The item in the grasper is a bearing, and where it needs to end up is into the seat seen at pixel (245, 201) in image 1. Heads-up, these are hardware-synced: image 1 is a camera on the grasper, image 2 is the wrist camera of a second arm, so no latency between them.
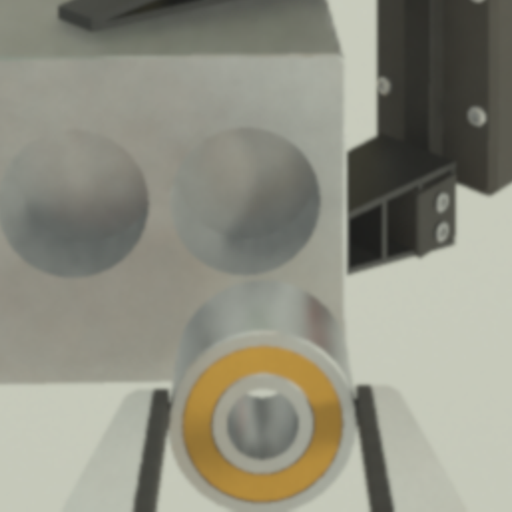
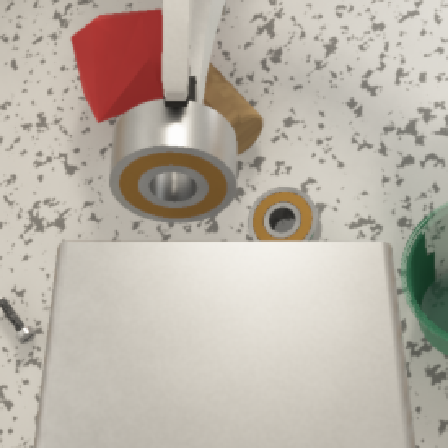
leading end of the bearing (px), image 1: x=262, y=365
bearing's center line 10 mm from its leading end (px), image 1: x=262, y=415
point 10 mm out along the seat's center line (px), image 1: x=244, y=232
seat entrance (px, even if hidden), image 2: x=241, y=289
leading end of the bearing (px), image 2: x=173, y=187
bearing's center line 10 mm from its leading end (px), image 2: x=174, y=148
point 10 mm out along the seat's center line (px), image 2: x=241, y=245
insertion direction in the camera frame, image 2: [0.00, 0.90, -0.43]
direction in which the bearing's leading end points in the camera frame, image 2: [0.00, 0.90, -0.43]
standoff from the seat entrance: 22 mm
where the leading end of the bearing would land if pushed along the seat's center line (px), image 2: x=169, y=281
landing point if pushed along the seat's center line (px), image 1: x=262, y=278

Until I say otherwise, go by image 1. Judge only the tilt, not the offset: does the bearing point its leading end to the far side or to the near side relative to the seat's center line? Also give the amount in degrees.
0°

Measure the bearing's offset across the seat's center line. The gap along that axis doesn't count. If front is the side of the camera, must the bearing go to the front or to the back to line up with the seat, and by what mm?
To the front, 14 mm.

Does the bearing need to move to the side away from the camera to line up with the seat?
No

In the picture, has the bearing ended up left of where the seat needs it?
No
